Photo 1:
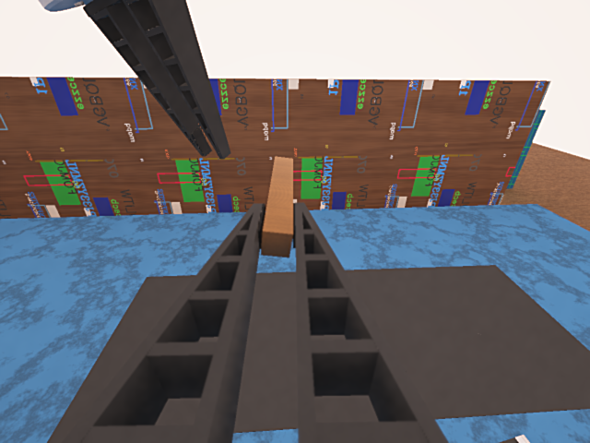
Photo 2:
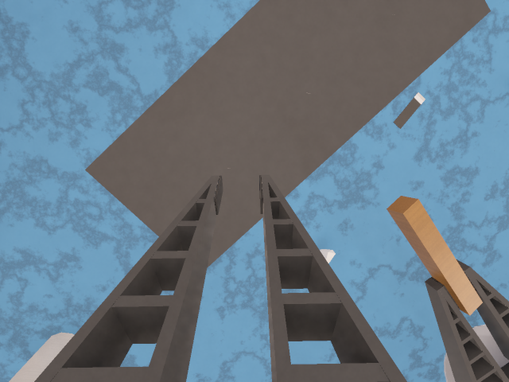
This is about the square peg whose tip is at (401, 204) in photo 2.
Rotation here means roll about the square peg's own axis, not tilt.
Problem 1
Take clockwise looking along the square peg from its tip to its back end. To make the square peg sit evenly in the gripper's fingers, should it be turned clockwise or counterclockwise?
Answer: Clockwise
